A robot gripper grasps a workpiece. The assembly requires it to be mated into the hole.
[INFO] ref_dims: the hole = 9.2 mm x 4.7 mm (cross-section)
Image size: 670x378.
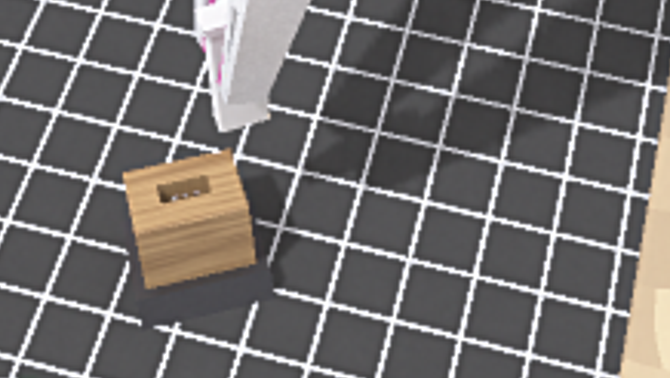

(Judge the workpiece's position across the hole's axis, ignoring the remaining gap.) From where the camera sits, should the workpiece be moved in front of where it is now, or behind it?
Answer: in front
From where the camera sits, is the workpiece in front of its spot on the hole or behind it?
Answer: behind
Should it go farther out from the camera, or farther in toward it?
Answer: Farther in toward the camera, 1.5 mm.
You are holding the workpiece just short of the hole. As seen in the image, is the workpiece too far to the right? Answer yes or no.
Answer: Yes
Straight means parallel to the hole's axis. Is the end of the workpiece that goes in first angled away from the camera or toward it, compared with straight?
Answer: away
